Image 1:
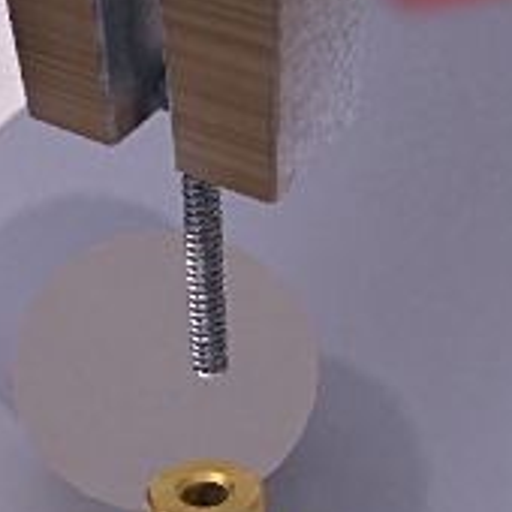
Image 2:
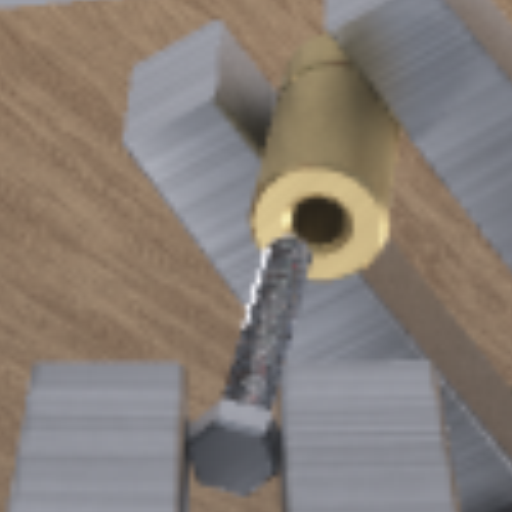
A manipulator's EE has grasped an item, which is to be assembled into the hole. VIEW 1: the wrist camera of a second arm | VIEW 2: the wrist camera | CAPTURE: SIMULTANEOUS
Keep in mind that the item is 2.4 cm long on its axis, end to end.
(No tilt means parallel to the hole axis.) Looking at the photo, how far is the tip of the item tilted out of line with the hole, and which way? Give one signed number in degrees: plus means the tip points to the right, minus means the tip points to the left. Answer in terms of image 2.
1.7°
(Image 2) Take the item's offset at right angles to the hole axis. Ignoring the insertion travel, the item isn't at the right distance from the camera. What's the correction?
Move it farther from the camera.
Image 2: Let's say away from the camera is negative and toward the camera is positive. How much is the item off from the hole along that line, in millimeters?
+2.7 mm
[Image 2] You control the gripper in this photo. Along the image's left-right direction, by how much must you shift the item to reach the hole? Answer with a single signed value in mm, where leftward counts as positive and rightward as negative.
-1.5 mm
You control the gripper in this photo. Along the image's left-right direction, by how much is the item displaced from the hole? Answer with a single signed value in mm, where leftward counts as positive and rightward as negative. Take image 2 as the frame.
+1.5 mm
